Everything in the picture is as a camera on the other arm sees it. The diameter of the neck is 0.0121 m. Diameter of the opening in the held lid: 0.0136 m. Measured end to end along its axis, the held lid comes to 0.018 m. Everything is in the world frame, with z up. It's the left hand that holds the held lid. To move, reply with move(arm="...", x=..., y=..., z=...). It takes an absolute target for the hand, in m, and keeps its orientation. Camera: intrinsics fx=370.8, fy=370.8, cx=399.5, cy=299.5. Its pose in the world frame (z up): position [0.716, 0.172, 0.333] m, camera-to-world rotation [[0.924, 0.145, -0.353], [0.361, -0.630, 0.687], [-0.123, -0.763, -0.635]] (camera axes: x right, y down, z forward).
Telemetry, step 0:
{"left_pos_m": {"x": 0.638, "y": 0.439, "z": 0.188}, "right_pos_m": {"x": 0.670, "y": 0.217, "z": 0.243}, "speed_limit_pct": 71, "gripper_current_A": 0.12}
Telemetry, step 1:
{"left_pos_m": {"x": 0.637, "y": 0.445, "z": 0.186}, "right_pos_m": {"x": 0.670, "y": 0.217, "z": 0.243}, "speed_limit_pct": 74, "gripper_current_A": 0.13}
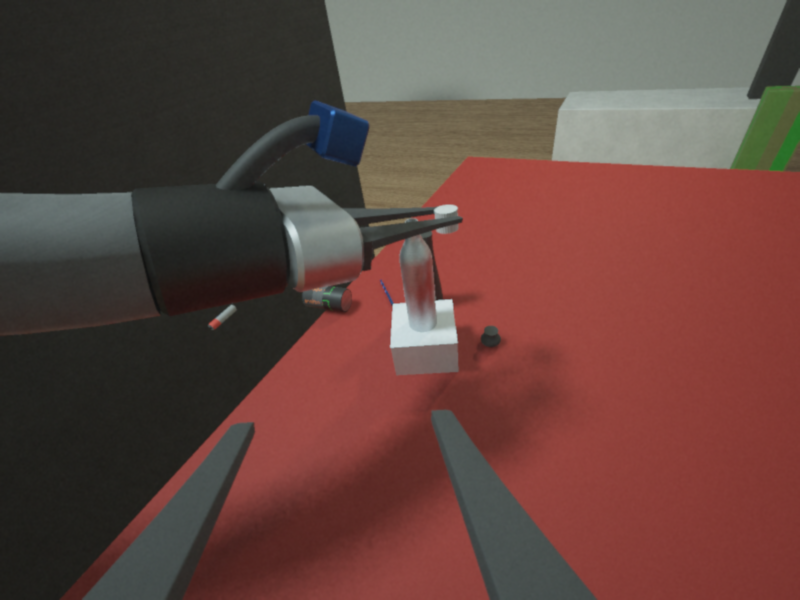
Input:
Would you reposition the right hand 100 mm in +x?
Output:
move(arm="right", x=0.770, y=0.217, z=0.243)
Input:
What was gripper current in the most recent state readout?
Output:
0.13 A
